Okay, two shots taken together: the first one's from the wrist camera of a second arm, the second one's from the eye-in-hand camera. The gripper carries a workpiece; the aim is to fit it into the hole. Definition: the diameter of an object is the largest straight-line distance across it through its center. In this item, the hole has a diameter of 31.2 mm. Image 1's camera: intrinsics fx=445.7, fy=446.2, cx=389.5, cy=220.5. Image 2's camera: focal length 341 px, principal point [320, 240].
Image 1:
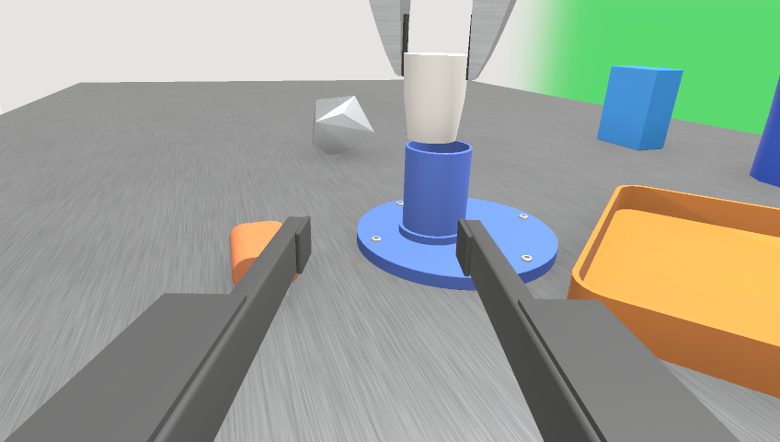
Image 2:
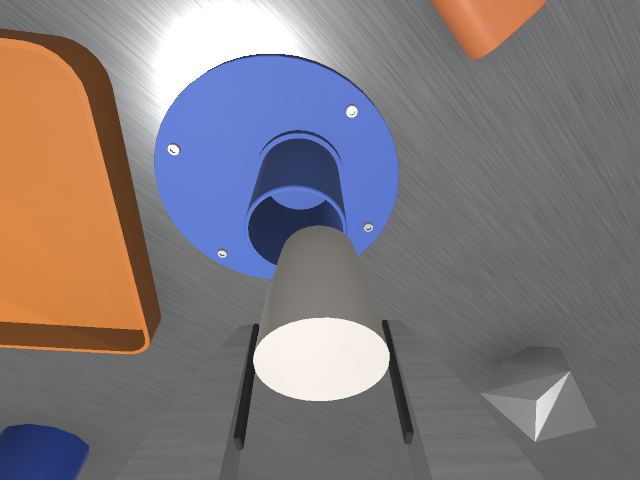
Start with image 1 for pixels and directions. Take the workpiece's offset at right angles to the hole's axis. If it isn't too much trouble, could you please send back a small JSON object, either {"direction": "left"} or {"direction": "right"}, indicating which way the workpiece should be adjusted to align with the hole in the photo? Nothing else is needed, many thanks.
{"direction": "right"}
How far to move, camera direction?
11 mm toward the camera.
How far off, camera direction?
11 mm too far from the camera.
